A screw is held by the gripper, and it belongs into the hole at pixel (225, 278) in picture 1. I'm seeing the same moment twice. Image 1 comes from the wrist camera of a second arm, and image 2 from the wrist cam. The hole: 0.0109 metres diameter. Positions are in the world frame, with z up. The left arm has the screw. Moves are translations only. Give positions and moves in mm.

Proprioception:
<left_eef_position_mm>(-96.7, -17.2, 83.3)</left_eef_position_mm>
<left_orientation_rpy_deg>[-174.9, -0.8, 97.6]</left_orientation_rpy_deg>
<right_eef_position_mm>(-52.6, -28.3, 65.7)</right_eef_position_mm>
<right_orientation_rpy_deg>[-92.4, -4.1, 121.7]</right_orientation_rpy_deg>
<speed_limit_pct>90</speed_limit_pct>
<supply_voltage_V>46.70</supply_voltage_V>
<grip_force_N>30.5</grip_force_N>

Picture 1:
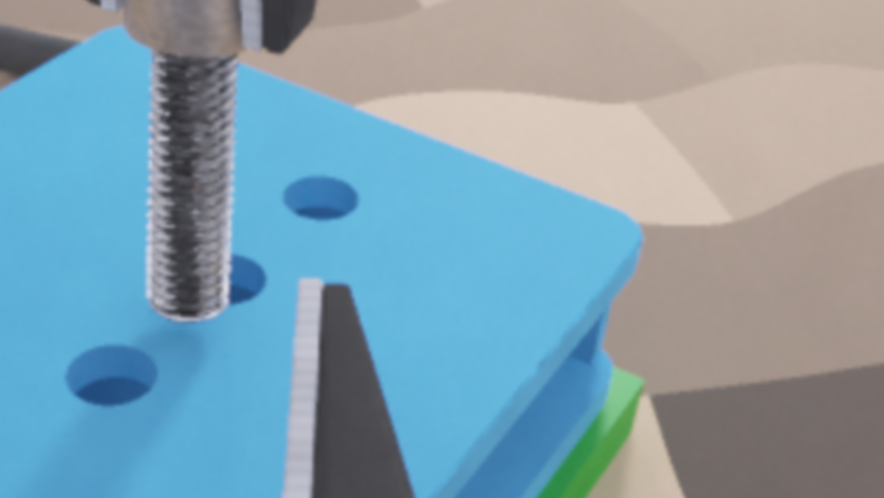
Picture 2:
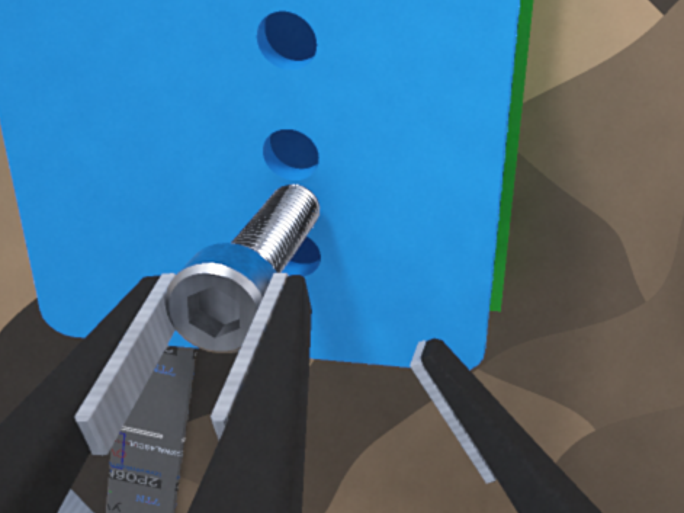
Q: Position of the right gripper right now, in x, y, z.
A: (-52.6, -28.3, 65.7)
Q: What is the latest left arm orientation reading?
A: [-174.9, -0.8, 97.6]
